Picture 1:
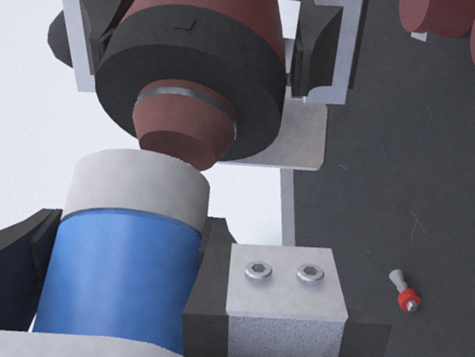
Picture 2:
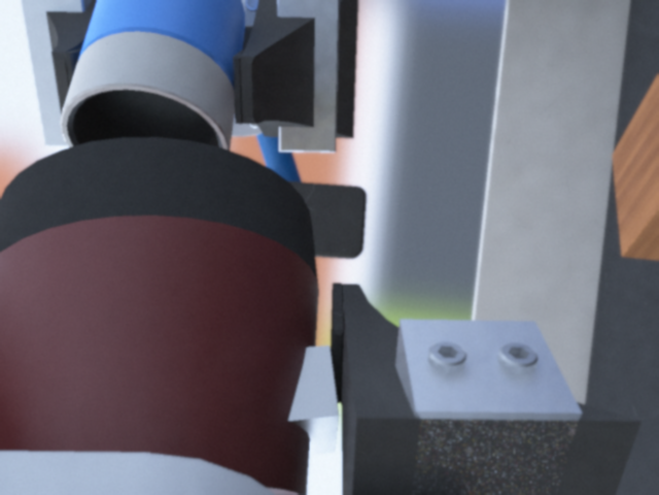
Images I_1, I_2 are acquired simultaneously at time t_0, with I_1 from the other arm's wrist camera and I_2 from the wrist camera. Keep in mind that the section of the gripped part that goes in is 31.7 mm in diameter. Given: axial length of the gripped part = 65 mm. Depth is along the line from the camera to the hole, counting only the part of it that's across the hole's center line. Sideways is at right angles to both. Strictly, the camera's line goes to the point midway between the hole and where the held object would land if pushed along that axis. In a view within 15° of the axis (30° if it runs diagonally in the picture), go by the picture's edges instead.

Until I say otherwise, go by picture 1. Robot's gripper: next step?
Tilt the gripped part's back end 6 degrees left, pivoting on its tip. Move the gripped part 8.1 mm left and 2.8 mm closer to the camera. Then guide it straight in.

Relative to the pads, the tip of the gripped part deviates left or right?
Left
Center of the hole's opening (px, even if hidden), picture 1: [143, 182]
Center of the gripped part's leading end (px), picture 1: [177, 152]
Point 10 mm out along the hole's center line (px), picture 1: [149, 151]
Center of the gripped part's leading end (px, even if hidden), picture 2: [167, 177]
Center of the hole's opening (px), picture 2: [147, 144]
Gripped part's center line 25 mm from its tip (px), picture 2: [162, 284]
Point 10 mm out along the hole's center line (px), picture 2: [139, 180]
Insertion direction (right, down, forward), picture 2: [0.01, -0.86, 0.51]
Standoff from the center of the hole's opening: 12.5 mm
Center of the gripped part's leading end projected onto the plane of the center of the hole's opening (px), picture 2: [175, 131]
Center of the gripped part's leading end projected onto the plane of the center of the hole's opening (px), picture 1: [172, 191]
